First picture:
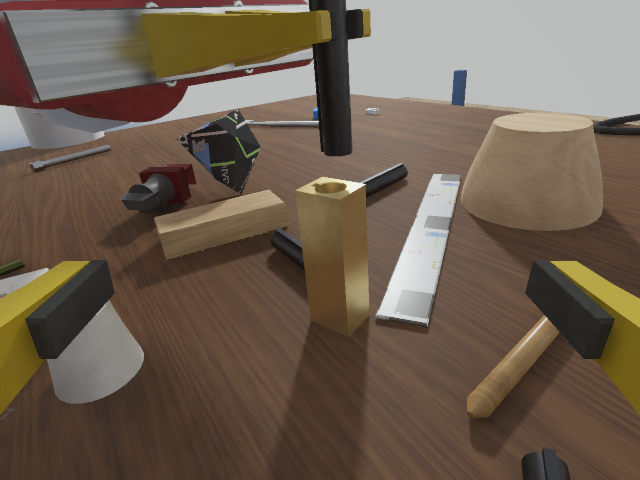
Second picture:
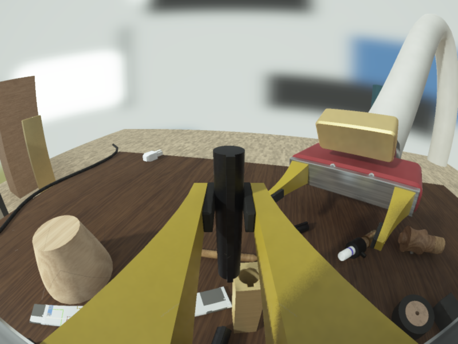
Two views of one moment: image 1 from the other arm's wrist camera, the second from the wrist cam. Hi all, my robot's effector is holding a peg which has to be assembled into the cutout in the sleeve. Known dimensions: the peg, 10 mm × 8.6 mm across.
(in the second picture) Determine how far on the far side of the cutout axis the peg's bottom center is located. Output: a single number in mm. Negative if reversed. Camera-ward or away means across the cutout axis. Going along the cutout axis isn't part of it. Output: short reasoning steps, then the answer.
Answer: The second picture: bottom at (229, 271), cutout at (249, 275)
The first picture: bottom at (338, 152), cutout at (330, 187)
Let g be the gap along the axis, d the offset away from the second picture's camera, and s the offset to the right in the second picture
s ≈ -8.4 mm
In the second picture it looks 1.0 mm out along the axis: 0.61 g + 0.79 d + 0.06 s = 1.0
In the first picture it looks 10.1 mm out along the axis: 0.94 g - 0.25 d - 0.24 s = 10.1
Solving: g = 7.6 mm, d = -3.9 mm
Final answer: -3.9

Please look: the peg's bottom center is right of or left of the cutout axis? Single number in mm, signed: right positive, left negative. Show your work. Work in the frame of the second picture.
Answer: Bottom at (229, 271), cutout at (249, 275)
Gap along the axis ≈ 7.6 mm
Pushed straight in, it lands at (229, 282)
Its miss has a component of 19.8 px left
Scale that way ≈ 2.35 px/mm
Offset = 19.8 / 2.35 = 8.4 mm
Final answer: -8.4
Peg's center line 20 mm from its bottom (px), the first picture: (333, 81)
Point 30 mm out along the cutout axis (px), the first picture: (322, 76)
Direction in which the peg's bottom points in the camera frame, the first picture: [0.08, 0.88, 0.47]
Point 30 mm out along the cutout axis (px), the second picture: (254, 222)
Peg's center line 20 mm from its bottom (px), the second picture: (229, 234)
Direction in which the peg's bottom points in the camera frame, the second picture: [0.00, 0.92, 0.40]
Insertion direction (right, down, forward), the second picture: [0.00, 0.92, 0.40]
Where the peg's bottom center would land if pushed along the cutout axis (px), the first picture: (339, 176)
